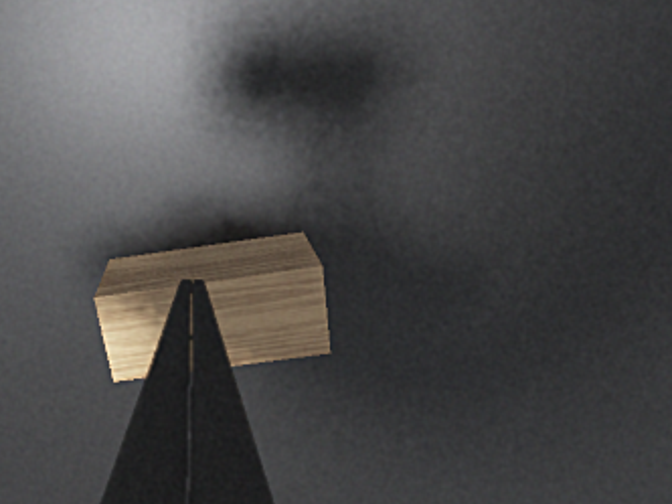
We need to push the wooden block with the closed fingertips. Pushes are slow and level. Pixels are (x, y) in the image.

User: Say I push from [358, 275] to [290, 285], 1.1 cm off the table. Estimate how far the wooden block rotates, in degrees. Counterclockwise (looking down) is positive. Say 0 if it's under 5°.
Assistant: 0
